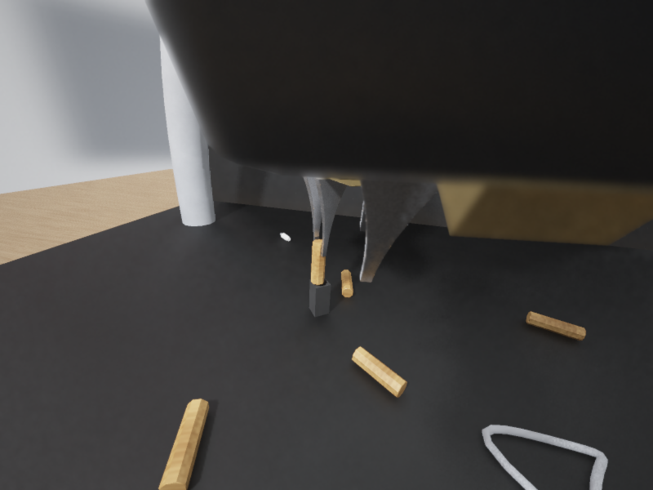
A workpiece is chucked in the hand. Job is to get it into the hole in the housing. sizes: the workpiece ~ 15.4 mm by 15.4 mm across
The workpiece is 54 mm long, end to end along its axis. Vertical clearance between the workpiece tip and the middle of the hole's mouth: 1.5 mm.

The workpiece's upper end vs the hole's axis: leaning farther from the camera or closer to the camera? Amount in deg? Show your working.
If it were straight, the workpiece would be seen about 57° from end-on
It's seen about 60° from end-on
Its upper end leans 60 - 57 = 3° farther from the camera, so its tip points closer to the camera
Answer: Farther, 3°
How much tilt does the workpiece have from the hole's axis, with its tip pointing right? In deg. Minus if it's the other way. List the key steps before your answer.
Tip at x=317, y=281
50 mm back along its center line: x=319, y=244
If it were straight, that would be at x=318, y=245
The difference has a component of 0.7 px right
At about 0.85 px/mm, that's 0.7 / 0.85 = 0.8 mm
Its upper end leans asin(0.8 / 50) = 1° that way, so its tip points left
Answer: -1
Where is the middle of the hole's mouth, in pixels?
x=320, y=282
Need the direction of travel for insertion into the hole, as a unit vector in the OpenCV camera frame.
[-0.05, 0.91, 0.41]
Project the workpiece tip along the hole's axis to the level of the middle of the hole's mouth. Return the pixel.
x=317, y=282
